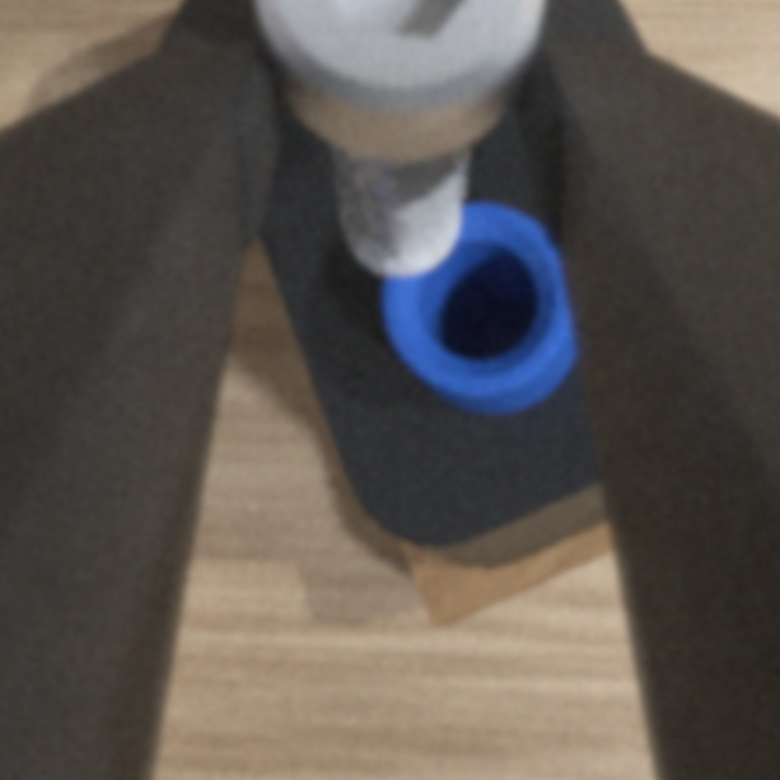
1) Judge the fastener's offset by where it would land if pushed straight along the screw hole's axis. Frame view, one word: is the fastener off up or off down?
up
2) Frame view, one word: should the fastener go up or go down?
down
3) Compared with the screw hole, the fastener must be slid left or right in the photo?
Right
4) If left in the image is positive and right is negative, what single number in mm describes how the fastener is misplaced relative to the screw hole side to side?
+5 mm
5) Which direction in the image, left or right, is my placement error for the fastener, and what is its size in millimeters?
Left, 5 mm
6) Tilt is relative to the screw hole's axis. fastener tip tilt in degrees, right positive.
-10
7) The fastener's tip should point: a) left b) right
b
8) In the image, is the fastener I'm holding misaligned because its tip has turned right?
No
